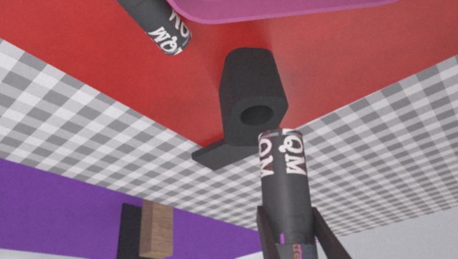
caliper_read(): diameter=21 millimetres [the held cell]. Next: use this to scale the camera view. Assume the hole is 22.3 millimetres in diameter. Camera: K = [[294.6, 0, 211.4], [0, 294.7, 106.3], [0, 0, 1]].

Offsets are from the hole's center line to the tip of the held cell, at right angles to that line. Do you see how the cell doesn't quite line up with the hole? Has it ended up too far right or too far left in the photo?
It's ended up too far right.
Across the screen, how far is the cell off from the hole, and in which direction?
10.0 mm to the right
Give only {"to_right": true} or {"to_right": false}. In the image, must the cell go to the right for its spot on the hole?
{"to_right": false}
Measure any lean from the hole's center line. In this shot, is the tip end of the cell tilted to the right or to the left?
It's tilted to the right.
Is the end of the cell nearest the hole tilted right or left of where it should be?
right
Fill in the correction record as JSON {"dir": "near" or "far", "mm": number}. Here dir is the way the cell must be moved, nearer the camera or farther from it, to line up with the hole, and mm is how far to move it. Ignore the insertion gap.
{"dir": "far", "mm": 31.7}
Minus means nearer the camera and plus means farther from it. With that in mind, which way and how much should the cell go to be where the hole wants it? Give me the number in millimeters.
+31.7 mm
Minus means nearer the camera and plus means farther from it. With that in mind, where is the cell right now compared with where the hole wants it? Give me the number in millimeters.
-31.7 mm
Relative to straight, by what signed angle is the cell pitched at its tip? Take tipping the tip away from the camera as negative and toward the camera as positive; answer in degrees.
+10.4°
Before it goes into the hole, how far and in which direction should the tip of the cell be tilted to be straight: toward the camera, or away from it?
10.4° away from the camera
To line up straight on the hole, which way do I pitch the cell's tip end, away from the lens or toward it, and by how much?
Away from the lens, 10.4°
